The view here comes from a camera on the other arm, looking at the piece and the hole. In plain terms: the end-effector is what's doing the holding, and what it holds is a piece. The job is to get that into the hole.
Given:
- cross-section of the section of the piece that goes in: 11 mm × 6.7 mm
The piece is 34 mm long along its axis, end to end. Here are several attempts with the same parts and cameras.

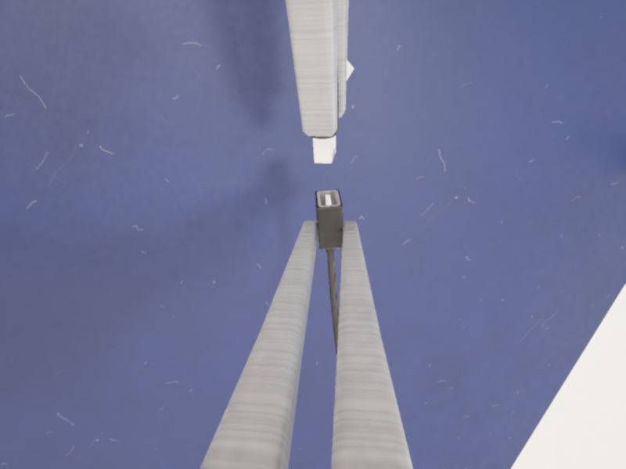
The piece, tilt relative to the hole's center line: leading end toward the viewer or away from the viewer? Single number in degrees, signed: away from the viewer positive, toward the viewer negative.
0

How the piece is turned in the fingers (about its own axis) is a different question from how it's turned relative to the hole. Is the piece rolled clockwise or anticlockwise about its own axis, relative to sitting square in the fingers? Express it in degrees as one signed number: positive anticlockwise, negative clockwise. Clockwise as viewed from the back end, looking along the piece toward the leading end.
0

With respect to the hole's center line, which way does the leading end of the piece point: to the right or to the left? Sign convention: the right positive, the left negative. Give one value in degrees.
0

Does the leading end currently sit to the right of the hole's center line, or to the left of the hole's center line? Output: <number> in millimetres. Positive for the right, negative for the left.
0
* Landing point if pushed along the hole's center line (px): (327, 202)
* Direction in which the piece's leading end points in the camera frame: [0.06, 0.81, 0.59]

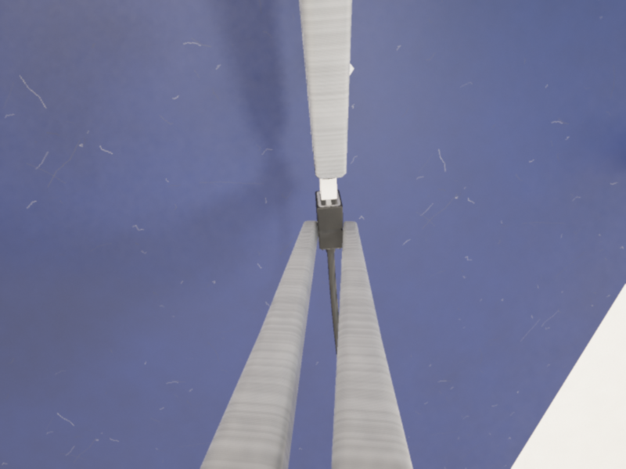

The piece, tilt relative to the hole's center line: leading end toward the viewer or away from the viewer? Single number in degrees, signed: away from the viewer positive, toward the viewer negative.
0

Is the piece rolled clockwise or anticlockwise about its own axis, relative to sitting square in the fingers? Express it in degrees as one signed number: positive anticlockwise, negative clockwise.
0

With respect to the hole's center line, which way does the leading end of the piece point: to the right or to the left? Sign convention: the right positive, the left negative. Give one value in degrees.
0

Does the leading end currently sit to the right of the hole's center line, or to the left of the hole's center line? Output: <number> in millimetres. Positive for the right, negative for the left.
0
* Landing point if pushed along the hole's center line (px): (328, 198)
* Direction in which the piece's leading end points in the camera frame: [0.06, 0.81, 0.59]

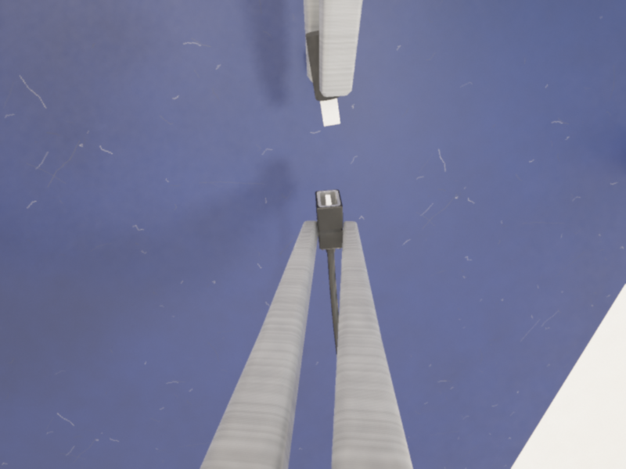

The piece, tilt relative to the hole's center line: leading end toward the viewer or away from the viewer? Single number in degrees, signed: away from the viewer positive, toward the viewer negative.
-1

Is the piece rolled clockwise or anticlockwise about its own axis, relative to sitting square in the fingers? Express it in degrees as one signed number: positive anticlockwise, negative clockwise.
-13

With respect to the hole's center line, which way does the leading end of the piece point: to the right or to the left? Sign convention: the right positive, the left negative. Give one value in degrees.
6

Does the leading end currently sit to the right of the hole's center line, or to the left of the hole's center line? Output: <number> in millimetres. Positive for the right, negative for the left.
3
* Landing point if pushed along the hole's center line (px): (333, 183)
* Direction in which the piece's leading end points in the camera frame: [0.17, 0.81, 0.56]

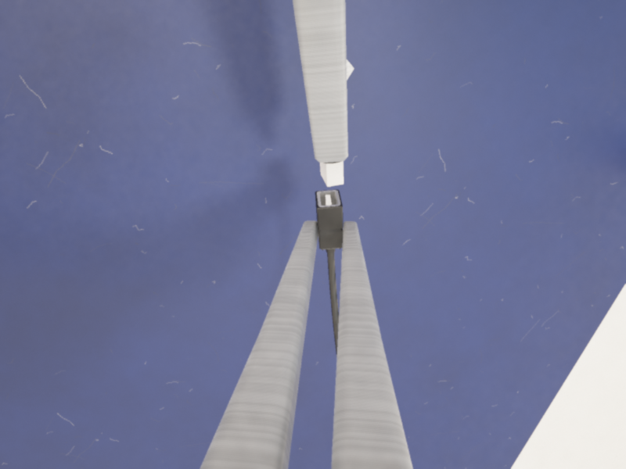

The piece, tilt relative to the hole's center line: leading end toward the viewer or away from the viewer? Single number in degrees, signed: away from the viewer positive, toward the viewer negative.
2

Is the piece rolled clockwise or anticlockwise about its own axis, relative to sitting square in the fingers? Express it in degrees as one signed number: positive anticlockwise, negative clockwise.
16

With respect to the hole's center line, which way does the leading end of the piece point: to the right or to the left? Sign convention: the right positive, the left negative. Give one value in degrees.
1

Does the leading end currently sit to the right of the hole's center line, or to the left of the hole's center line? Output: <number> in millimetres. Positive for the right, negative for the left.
2
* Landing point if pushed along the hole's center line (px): (332, 205)
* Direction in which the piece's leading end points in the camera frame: [0.07, 0.79, 0.61]

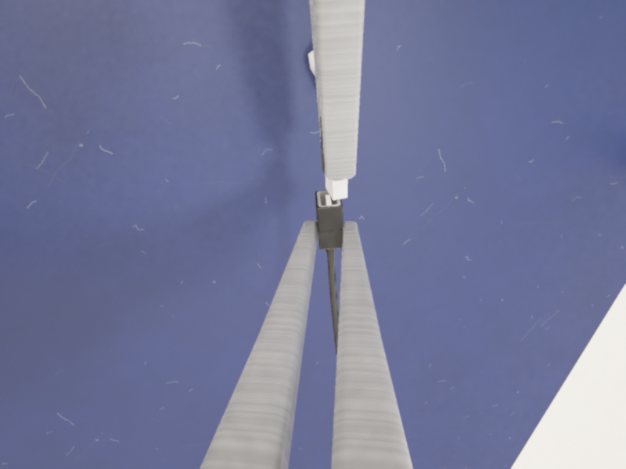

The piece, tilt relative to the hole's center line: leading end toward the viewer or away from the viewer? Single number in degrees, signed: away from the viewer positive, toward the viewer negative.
3

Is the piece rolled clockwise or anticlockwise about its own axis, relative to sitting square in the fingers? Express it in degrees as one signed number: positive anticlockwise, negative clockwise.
12

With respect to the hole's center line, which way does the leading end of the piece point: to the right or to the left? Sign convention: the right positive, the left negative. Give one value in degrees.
0

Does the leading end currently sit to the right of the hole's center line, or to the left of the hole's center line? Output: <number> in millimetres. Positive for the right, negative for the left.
4
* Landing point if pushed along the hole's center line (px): (336, 194)
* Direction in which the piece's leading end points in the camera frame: [0.05, 0.78, 0.63]

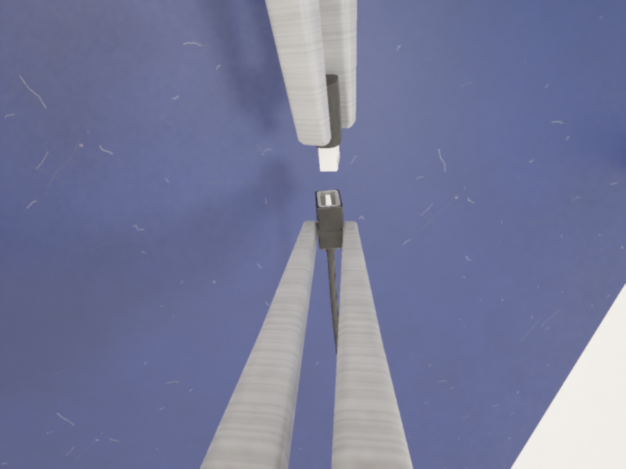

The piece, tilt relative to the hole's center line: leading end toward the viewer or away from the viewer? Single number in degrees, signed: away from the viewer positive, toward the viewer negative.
1

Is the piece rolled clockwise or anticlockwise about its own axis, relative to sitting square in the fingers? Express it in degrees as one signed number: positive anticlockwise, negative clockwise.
22

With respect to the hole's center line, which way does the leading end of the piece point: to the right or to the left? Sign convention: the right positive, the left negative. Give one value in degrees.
2

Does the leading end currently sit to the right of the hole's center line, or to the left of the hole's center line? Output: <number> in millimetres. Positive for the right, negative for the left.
1
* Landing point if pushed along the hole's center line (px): (331, 200)
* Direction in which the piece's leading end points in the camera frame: [0.10, 0.80, 0.60]

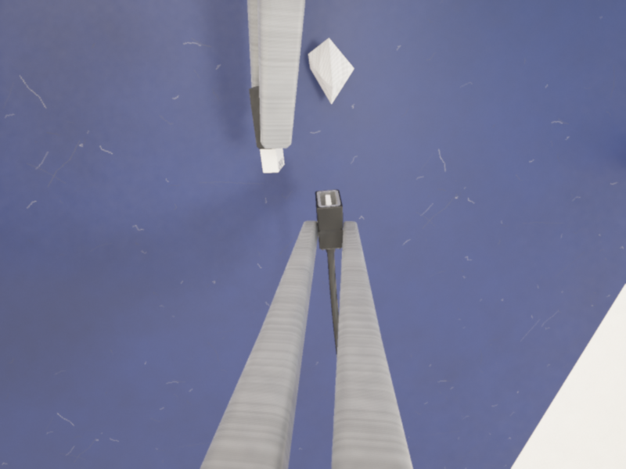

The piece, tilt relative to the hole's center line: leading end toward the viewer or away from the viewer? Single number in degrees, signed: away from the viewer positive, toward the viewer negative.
-8

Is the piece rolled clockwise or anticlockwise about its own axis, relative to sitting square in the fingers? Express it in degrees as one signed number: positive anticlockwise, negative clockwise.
-24

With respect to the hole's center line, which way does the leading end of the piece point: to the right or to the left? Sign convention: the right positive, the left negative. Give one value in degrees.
0

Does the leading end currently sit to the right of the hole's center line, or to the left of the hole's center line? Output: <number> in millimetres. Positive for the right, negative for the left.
-23
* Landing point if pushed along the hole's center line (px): (277, 193)
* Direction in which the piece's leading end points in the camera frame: [0.07, 0.88, 0.46]

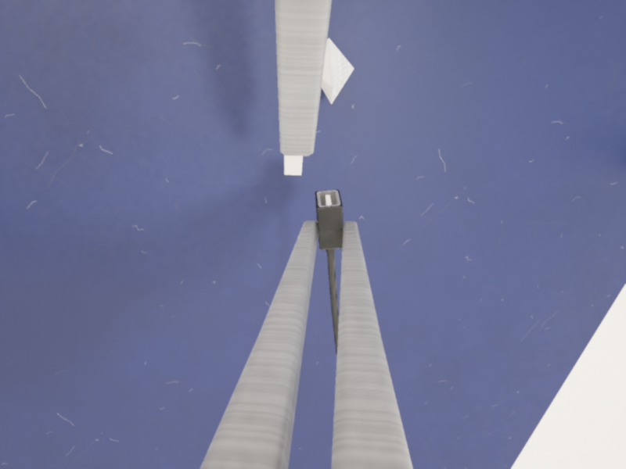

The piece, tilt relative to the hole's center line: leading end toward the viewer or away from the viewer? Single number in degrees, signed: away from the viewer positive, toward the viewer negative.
8

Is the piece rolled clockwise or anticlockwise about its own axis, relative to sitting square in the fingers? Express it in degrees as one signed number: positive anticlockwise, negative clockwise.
0

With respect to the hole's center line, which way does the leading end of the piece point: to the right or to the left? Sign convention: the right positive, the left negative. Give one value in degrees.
-8

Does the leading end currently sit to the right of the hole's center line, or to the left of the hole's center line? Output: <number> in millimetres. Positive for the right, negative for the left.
-14
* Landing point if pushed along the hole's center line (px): (296, 205)
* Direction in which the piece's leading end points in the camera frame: [-0.09, 0.72, 0.69]
